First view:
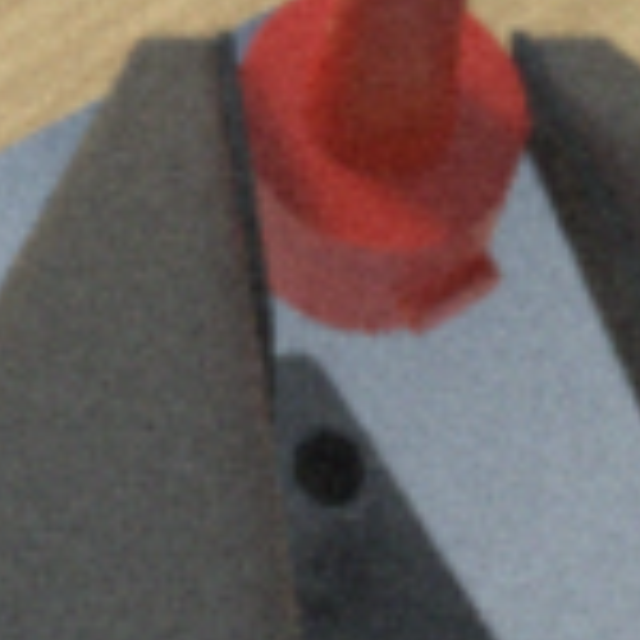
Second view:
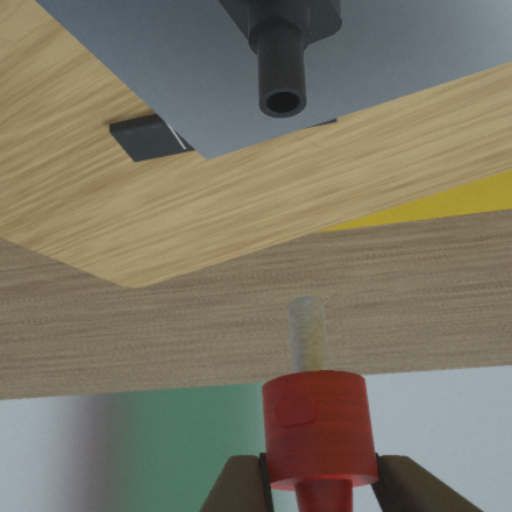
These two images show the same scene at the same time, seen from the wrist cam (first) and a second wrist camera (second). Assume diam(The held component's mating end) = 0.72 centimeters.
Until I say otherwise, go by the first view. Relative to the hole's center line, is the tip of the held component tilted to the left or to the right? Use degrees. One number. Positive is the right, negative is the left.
1
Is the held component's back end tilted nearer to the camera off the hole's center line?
yes
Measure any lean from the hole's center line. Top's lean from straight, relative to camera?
4° toward the camera.
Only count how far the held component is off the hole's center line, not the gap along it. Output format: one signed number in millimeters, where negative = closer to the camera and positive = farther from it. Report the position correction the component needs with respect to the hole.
-0.6
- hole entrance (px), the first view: (330, 467)
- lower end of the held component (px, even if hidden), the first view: (346, 276)
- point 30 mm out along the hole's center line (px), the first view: (358, 365)
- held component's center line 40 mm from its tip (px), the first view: (385, 75)
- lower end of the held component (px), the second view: (304, 301)
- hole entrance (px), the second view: (282, 103)
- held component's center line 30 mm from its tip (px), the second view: (320, 453)
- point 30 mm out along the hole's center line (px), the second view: (288, 223)
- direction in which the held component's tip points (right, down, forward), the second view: [-0.04, -0.91, 0.42]
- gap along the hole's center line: 0.0468 m
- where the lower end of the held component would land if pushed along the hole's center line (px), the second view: (293, 107)
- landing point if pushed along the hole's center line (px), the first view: (304, 450)
